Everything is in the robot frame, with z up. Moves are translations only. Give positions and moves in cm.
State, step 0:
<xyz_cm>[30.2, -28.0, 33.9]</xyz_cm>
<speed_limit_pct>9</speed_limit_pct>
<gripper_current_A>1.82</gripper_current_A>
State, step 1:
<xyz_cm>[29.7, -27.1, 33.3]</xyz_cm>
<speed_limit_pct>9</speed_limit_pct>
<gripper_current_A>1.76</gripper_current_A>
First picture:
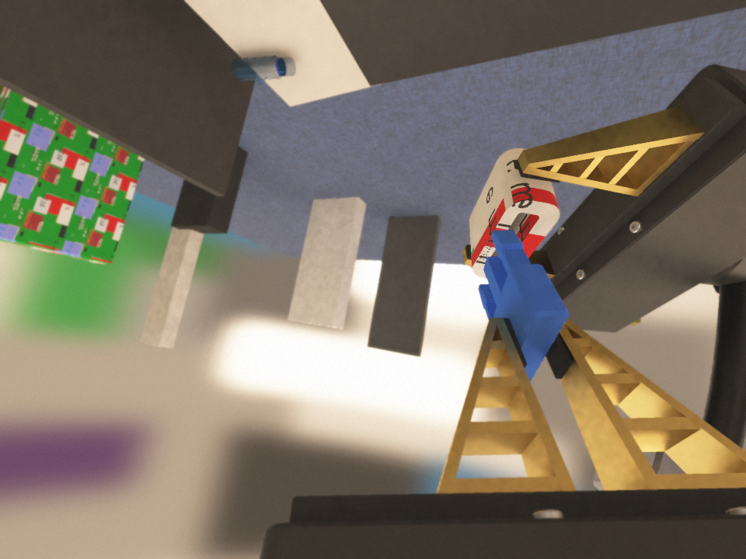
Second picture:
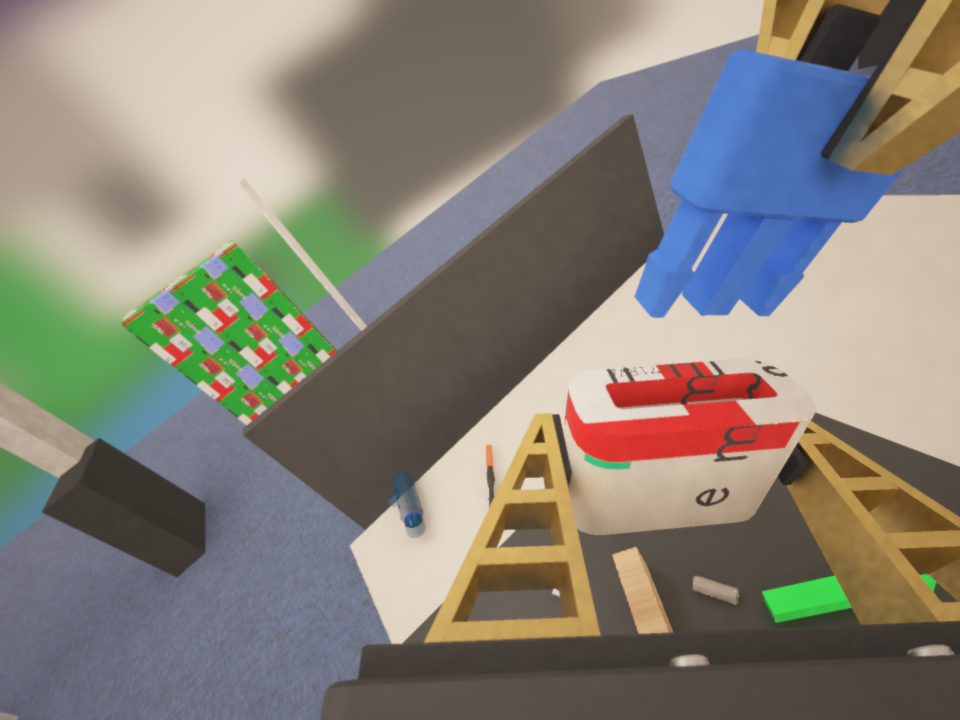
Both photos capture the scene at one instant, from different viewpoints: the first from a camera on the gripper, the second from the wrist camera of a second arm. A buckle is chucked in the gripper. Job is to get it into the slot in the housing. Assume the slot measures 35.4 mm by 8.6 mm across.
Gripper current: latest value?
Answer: 1.76 A
